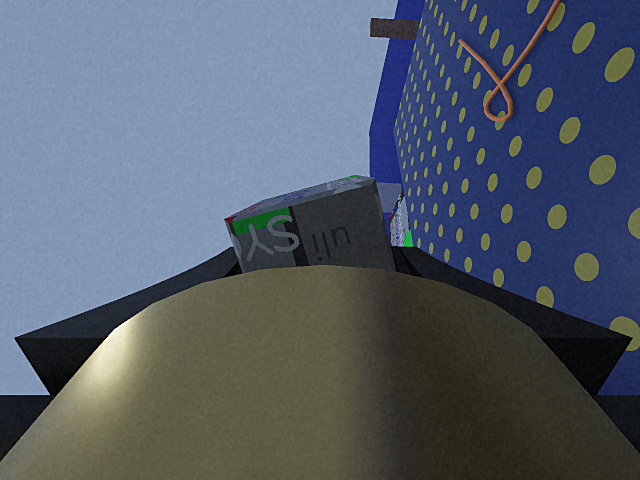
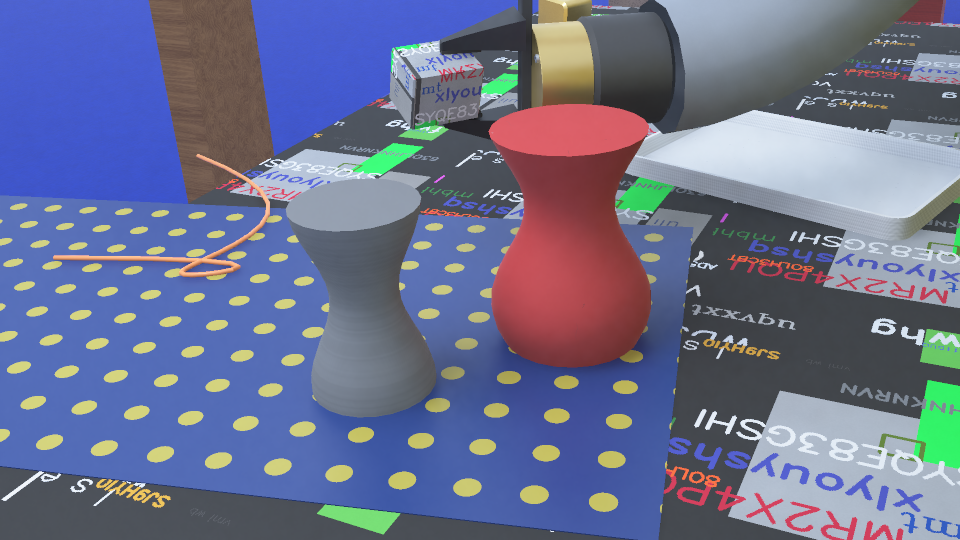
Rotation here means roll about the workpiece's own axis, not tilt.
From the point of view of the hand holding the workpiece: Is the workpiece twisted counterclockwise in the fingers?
yes

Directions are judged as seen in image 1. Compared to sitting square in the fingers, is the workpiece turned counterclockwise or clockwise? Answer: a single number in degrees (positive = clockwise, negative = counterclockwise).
-15

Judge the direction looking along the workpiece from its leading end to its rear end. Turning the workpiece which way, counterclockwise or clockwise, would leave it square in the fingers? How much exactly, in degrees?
counterclockwise, 15°
